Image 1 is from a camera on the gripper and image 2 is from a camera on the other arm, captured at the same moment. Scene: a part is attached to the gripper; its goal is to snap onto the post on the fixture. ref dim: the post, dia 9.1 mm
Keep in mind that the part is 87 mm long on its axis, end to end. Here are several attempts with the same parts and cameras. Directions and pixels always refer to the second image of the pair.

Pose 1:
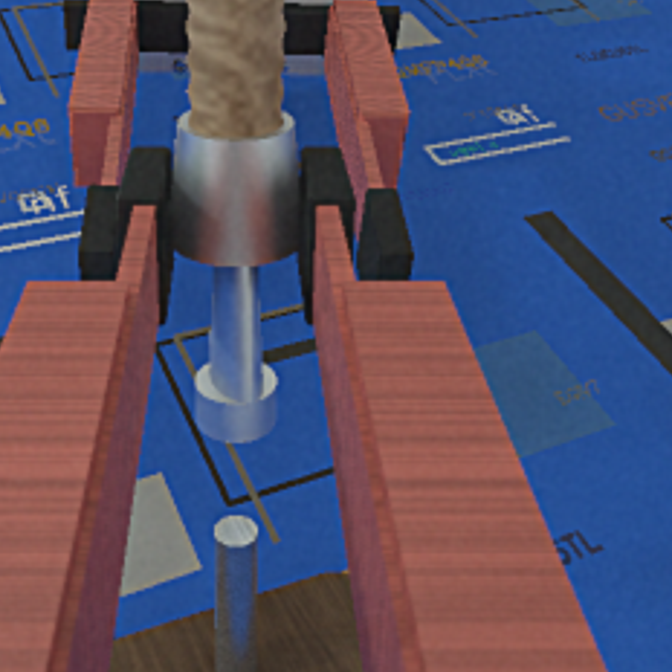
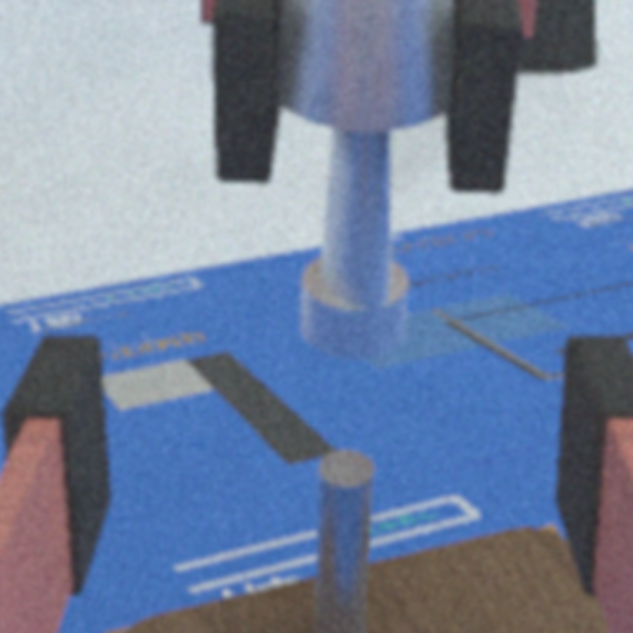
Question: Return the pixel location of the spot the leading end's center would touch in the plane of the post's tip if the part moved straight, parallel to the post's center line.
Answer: (346, 467)
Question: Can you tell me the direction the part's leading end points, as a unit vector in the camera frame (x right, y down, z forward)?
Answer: [-0.03, 0.79, 0.61]
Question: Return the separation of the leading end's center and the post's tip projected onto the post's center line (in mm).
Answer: 28

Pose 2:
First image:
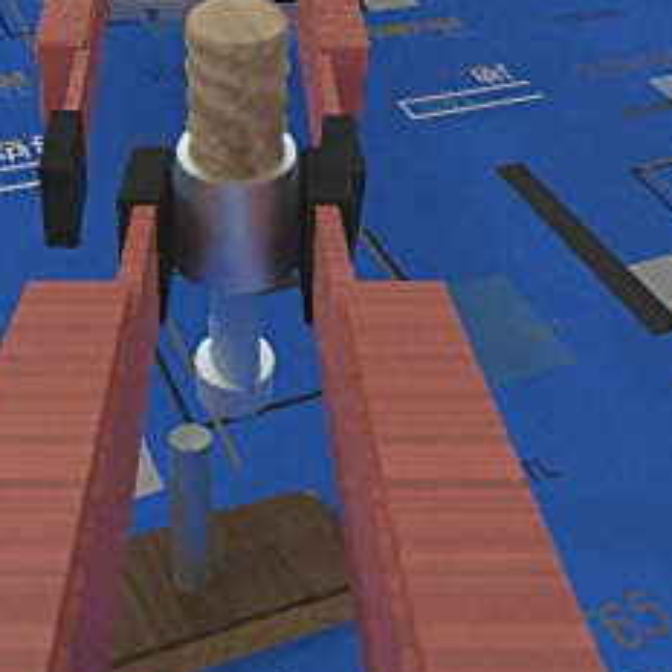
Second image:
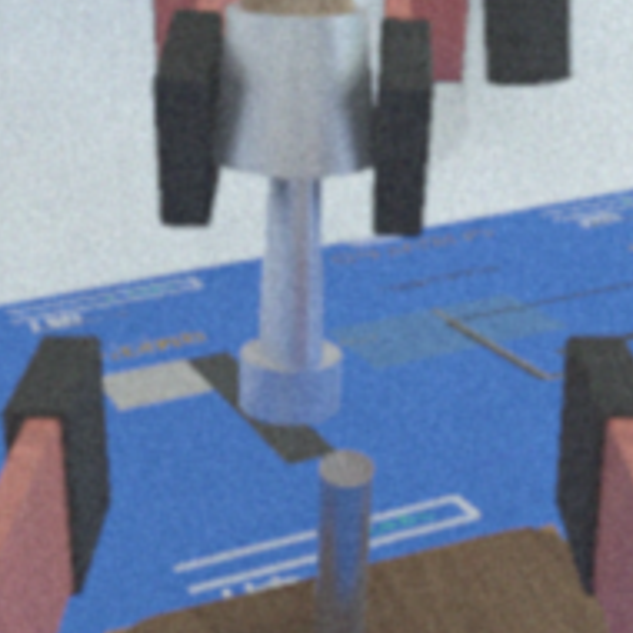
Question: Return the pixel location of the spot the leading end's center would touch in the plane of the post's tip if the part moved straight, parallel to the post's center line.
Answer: (289, 465)
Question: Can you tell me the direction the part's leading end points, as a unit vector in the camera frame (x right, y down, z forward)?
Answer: [-0.03, 0.93, 0.37]
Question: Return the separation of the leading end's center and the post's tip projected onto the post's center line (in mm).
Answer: 13

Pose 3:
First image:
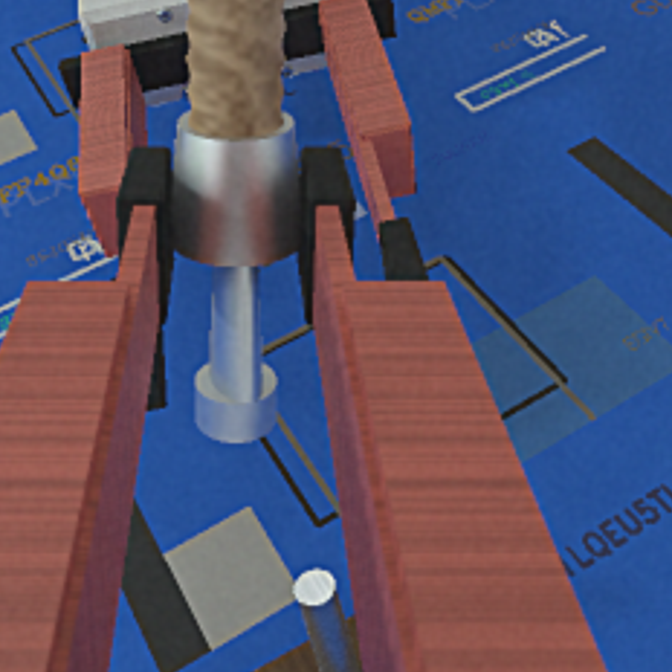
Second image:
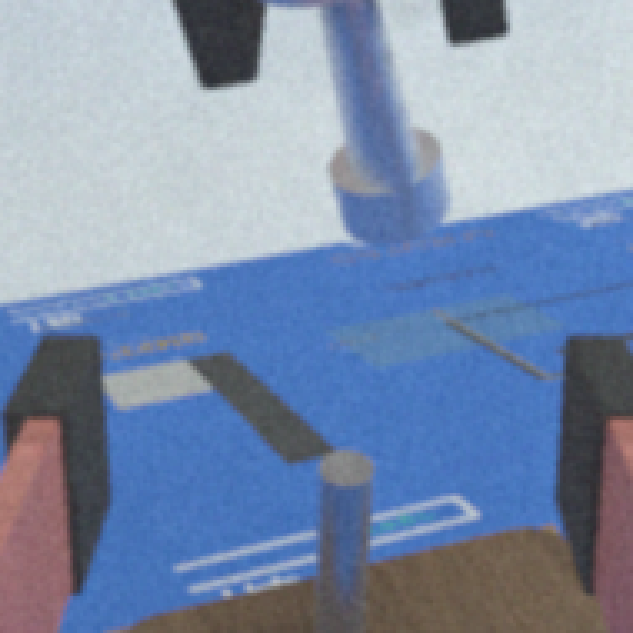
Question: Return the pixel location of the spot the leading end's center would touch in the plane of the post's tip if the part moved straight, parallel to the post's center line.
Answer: (379, 475)
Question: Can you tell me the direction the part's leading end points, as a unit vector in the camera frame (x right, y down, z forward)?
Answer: [0.21, 0.71, 0.67]
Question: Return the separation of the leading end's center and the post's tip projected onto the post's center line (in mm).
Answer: 50

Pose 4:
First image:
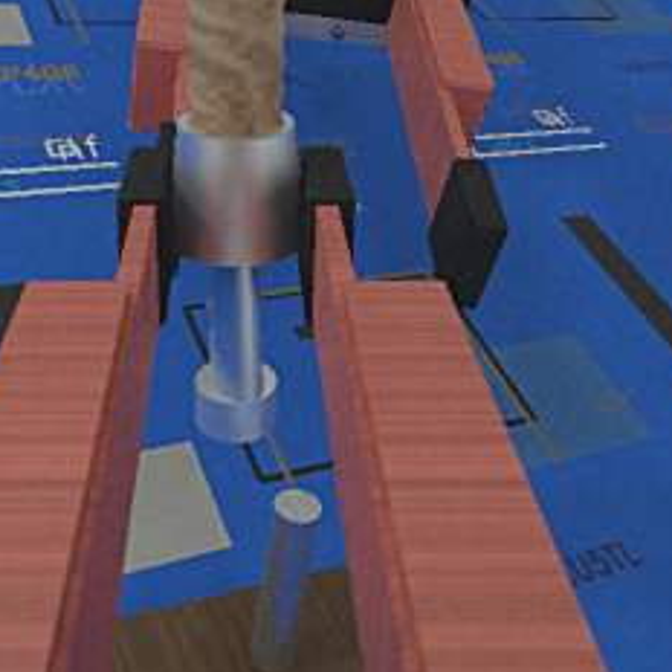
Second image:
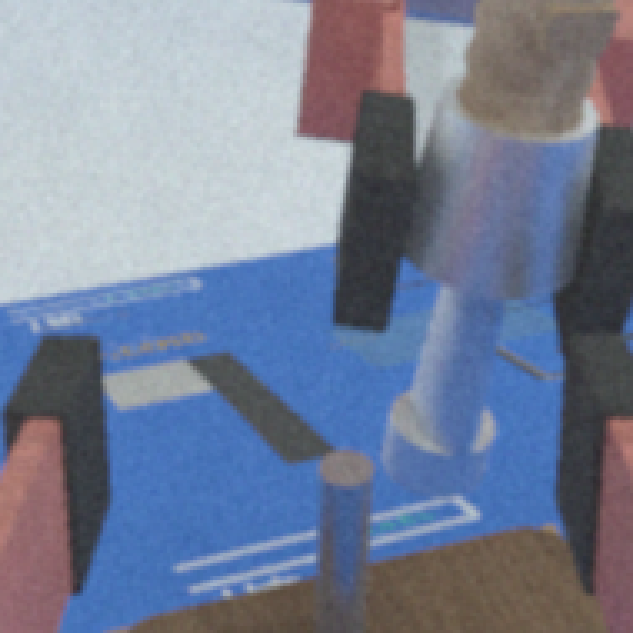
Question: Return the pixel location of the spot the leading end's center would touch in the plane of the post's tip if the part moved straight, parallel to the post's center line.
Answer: (427, 516)
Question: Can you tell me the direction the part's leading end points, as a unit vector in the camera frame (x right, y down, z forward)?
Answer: [-0.14, 0.78, 0.61]
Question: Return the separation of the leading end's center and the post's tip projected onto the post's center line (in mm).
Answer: 11

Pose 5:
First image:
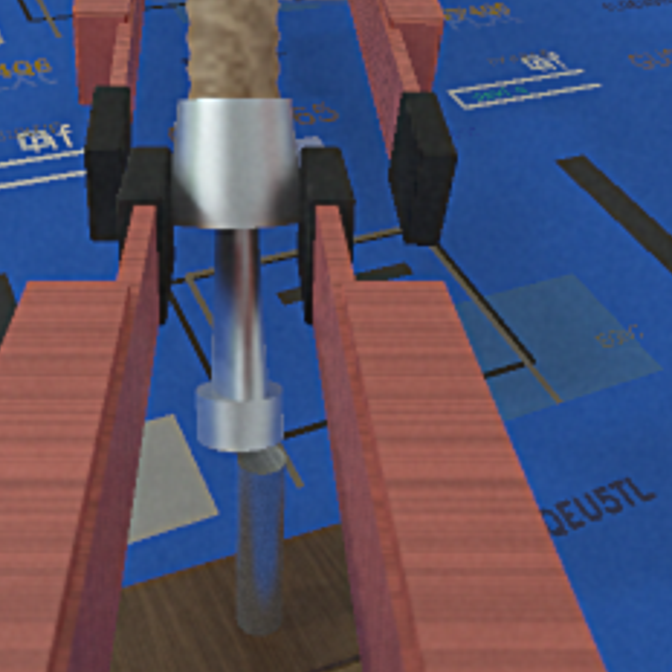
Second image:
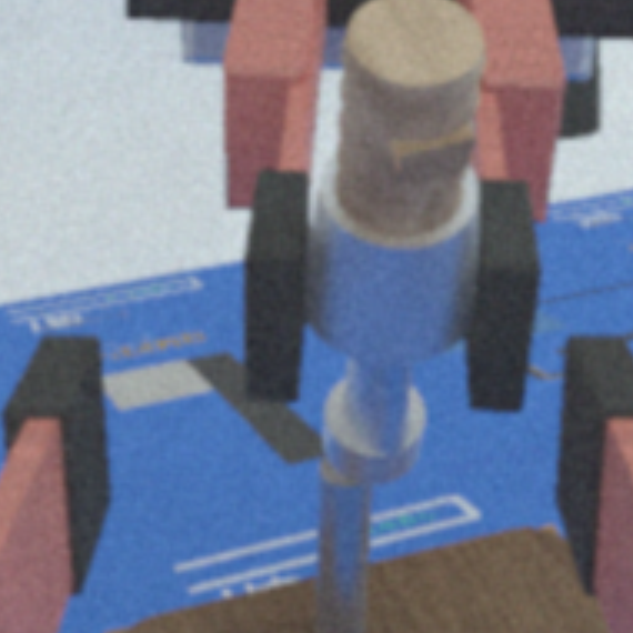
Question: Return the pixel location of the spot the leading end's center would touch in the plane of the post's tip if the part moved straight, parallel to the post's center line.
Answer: (370, 466)
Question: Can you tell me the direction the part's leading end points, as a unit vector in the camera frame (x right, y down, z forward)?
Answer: [-0.03, 0.56, 0.83]
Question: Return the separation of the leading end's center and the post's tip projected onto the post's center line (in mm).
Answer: 5

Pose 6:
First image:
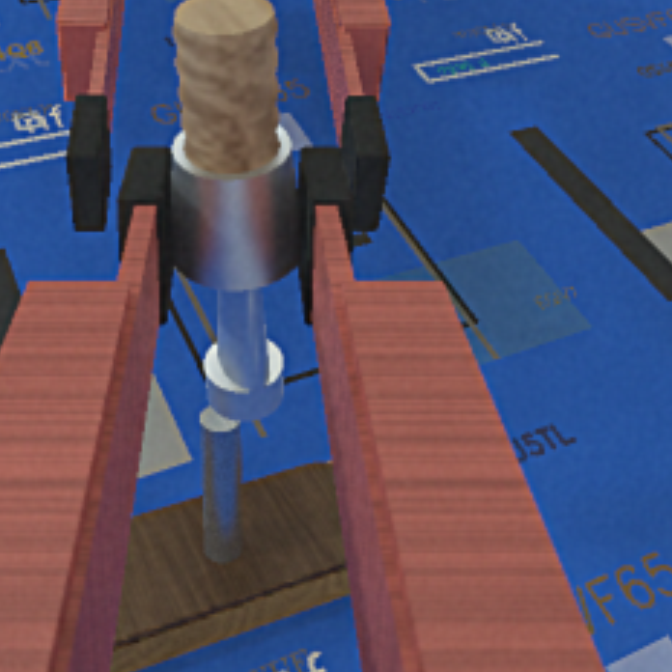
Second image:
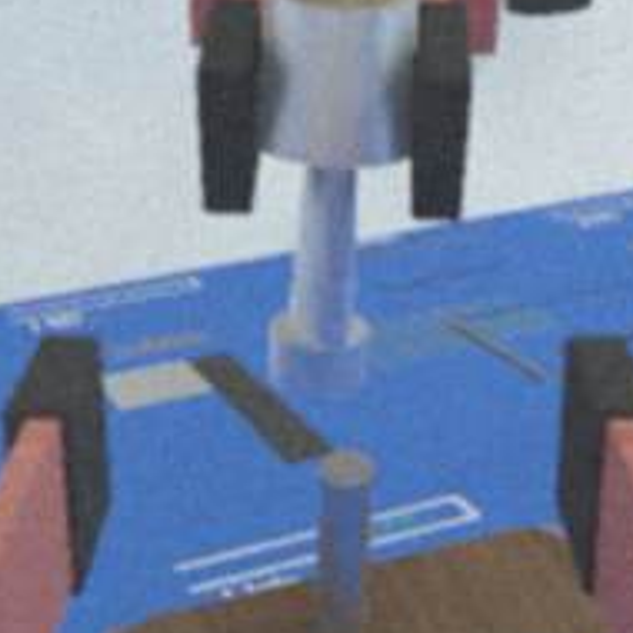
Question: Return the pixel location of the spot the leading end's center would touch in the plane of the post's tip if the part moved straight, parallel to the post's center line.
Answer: (315, 437)
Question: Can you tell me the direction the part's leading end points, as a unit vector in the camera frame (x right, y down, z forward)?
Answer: [-0.07, 0.88, 0.46]
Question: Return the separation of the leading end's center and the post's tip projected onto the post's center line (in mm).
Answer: 13
